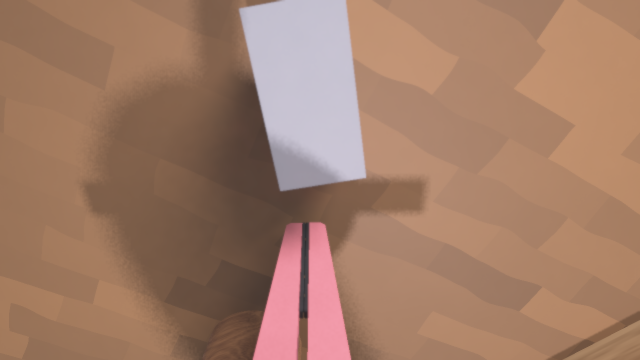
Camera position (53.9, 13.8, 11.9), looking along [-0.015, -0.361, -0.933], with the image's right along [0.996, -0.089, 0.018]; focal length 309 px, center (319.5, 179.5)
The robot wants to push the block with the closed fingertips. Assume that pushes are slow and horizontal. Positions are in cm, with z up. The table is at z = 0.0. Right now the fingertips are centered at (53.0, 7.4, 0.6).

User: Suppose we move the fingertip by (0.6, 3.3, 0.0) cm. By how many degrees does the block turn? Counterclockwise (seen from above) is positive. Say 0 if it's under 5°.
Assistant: 0

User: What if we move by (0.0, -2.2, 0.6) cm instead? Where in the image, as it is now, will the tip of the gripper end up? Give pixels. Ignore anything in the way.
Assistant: (310, 278)
